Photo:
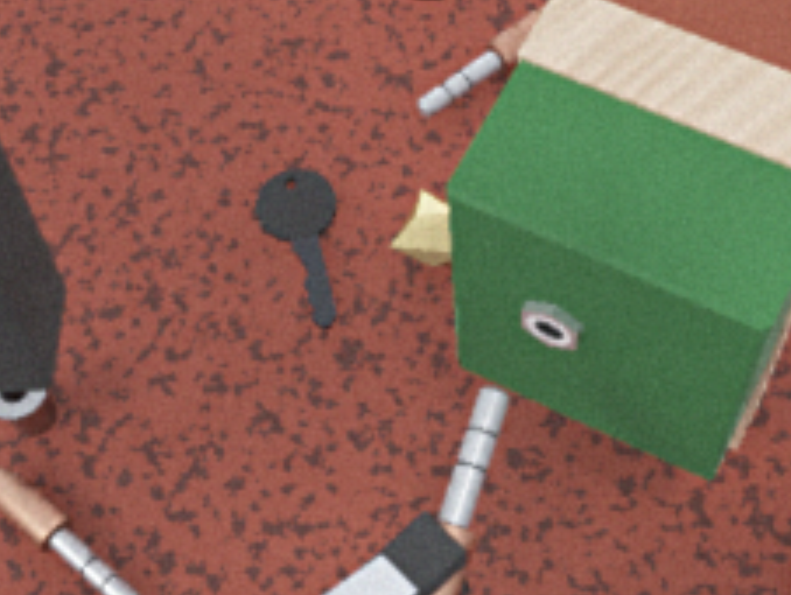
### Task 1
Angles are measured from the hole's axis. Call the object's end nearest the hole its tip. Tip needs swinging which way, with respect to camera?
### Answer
Away from the camera.
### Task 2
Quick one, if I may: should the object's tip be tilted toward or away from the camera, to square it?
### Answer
Away
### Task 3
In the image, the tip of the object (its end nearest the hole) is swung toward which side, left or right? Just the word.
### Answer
left
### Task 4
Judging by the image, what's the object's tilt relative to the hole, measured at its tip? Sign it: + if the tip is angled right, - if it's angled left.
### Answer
-10°
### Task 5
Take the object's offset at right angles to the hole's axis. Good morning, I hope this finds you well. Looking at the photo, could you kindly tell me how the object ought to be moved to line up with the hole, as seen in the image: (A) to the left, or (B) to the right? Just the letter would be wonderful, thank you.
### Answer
B
